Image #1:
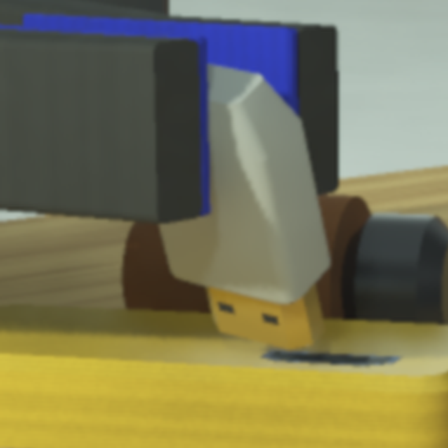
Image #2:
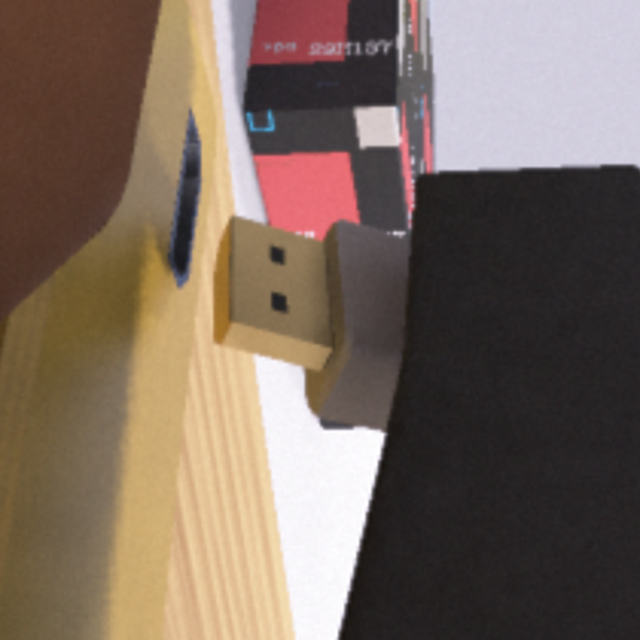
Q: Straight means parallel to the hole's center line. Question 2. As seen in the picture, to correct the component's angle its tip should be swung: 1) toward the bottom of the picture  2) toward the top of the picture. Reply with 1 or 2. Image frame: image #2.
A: 1
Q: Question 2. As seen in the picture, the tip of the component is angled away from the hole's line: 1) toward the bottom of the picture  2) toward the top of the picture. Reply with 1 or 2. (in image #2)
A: 2
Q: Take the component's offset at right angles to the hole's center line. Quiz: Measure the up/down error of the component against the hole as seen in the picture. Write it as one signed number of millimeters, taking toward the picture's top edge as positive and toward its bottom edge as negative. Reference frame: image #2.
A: -6.9 mm
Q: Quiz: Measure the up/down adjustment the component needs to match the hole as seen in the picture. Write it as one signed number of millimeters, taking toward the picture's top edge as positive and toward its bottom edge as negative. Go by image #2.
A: +6.9 mm
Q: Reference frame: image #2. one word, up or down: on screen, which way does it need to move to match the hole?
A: up
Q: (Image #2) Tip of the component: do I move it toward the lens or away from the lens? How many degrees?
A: Away from the lens, 23°
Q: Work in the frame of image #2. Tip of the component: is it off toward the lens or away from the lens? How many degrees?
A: Toward the lens, 23°
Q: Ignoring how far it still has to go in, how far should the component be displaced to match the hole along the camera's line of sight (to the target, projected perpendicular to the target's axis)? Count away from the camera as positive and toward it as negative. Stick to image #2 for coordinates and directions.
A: +2.7 mm
